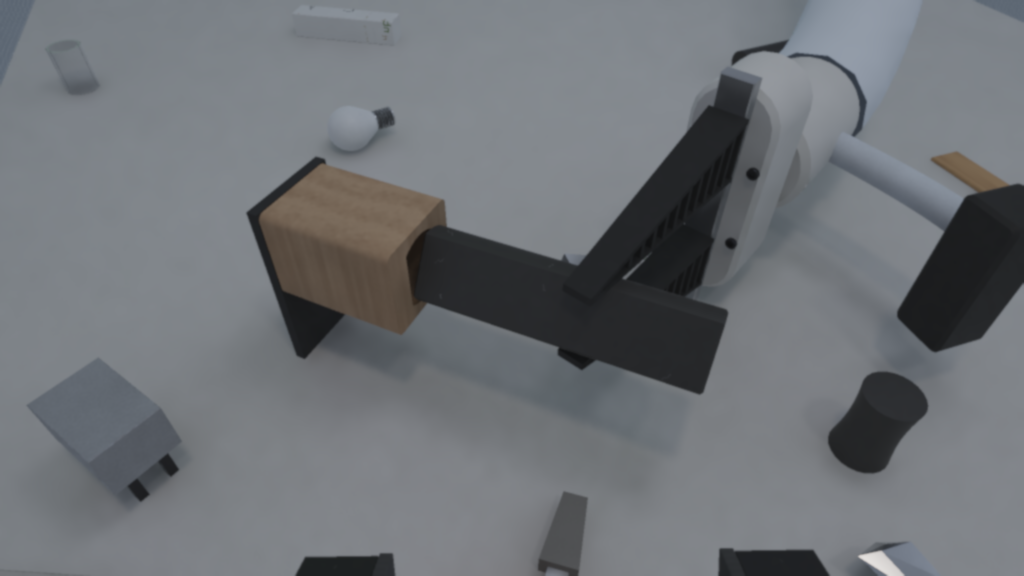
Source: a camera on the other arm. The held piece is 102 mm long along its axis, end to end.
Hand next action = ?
Roll the held piece 31.8° counterclockwise, as seen from its rear end. Move the held piece 2.5 mm down in the image and 0.8 mm toward the camera. Then guide it straight in.
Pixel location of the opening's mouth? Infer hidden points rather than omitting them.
(422, 267)
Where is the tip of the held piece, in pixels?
(428, 262)
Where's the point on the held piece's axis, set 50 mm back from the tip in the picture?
(558, 303)
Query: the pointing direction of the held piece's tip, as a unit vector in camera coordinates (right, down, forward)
[-0.91, -0.29, 0.29]
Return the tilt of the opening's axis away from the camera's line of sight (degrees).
64.5°
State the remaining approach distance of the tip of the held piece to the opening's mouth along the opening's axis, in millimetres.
1.4 mm
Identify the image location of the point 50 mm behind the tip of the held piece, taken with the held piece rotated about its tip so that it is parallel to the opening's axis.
(558, 305)
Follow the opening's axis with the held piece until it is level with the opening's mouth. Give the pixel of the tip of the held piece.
(425, 261)
